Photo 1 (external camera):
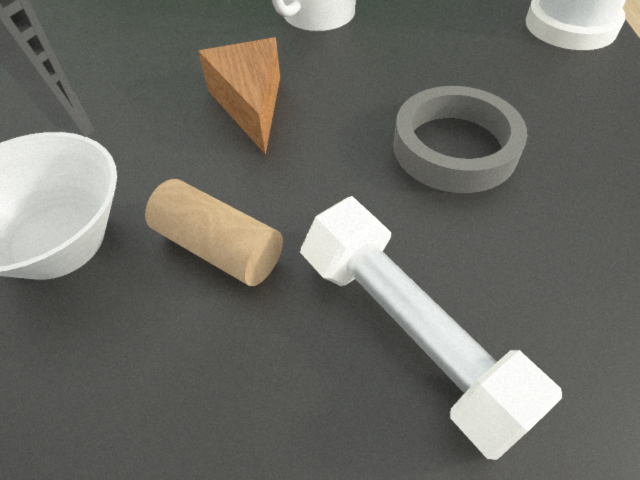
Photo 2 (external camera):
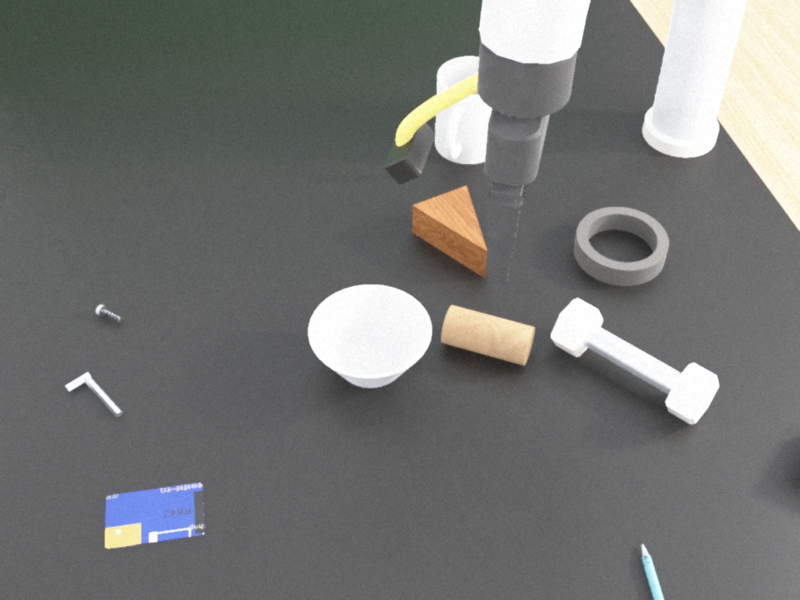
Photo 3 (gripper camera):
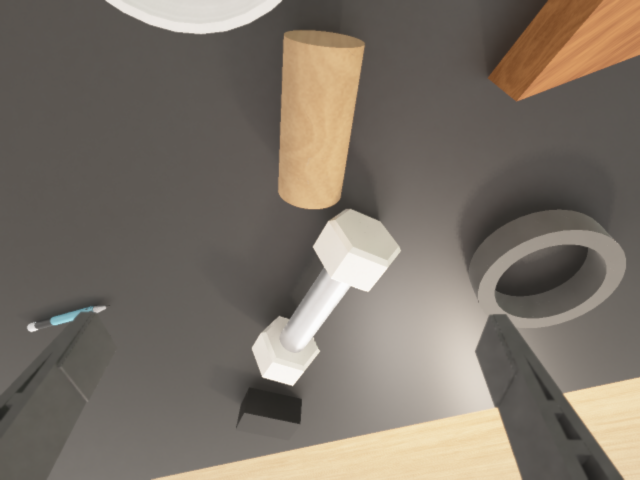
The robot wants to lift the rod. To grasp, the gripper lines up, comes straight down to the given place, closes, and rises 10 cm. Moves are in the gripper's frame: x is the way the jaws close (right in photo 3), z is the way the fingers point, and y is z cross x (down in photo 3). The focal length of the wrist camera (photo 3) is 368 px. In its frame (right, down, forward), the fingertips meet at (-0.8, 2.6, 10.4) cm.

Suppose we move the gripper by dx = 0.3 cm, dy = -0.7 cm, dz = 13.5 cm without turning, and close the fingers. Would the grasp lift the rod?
Yes

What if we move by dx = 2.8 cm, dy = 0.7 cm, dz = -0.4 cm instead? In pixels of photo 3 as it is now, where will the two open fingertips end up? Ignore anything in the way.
(204, 358) and (582, 362)

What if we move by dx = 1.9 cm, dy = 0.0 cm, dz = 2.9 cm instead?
(199, 264) and (509, 264)
